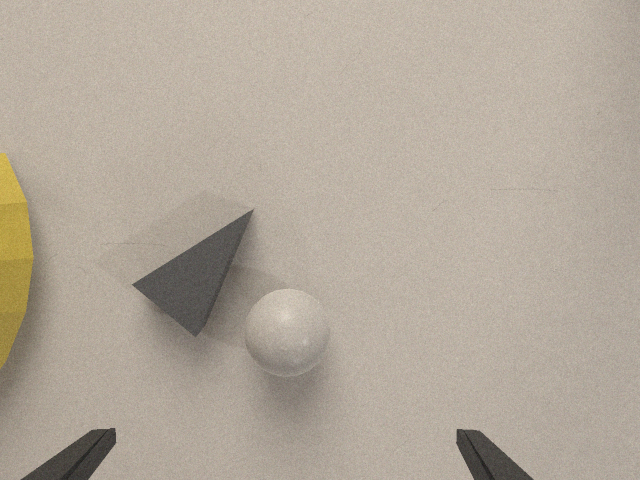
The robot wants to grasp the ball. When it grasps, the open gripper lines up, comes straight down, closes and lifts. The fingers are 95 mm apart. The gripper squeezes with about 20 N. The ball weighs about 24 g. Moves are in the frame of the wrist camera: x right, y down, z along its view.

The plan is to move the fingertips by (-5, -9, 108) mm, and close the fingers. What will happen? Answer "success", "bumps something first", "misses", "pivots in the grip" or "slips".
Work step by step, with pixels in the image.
Open fingertips: (191, 333) and (387, 333)
Their height above the table: 25 mm
Way in: clear.
The fingers overlap it by 17 mm from their tips.
Width at the pads: 40 mm
Once gripped, the pads press on it about 10° from head-on.
Weight: about 24 g
Center of mass: (287, 332), 1 mm horizontally from the middle of where it's gripped
The pads can hold that.
Answer: success
